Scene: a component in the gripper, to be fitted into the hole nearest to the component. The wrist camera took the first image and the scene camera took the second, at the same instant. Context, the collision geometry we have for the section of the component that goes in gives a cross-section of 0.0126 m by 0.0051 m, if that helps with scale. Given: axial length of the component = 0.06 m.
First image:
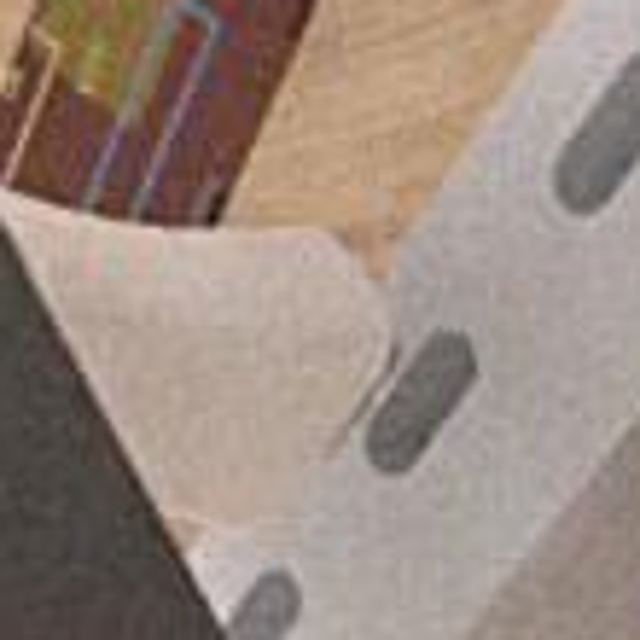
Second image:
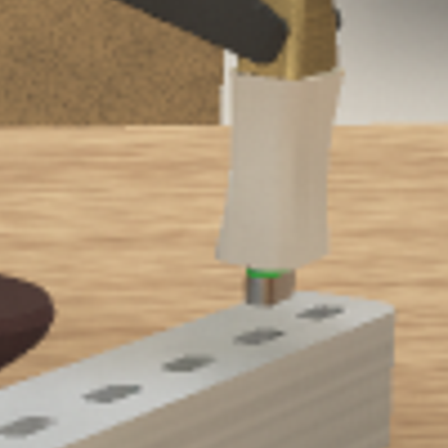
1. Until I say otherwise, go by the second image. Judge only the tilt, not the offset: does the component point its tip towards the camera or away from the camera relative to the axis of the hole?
Away
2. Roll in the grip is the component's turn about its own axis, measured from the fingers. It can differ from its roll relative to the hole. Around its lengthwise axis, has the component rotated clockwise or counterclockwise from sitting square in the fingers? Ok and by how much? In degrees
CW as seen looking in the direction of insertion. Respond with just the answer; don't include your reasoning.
0 degrees
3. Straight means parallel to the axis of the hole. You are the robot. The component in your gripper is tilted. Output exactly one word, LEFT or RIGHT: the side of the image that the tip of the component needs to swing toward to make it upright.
RIGHT
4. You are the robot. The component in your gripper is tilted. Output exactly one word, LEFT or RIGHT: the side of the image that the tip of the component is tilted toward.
LEFT
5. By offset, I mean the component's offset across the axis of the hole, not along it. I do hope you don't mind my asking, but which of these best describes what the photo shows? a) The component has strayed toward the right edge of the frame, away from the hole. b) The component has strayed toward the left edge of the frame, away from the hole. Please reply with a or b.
a
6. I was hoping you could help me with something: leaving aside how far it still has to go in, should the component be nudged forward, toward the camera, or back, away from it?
back
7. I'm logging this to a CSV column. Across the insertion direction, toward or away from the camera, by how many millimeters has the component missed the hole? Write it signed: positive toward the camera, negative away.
0.8
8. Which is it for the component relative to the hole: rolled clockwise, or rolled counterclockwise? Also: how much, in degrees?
1 degree counterclockwise
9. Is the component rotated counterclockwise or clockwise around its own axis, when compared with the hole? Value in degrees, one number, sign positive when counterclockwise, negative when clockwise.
1
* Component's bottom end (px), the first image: (347, 387)
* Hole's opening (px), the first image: (419, 404)
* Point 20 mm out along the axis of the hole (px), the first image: (223, 403)
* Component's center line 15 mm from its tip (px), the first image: (193, 374)
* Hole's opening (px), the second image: (258, 336)
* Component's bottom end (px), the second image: (268, 298)
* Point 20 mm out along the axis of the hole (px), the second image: (264, 215)
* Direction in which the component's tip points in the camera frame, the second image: [-0.07, 0.99, 0.13]
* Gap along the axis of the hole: 6.5 mm
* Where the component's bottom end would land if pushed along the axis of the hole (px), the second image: (266, 338)
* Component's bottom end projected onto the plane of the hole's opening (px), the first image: (407, 388)
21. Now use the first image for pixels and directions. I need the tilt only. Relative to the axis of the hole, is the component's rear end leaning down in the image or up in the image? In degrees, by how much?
3 degrees up
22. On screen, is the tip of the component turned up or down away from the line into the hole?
down
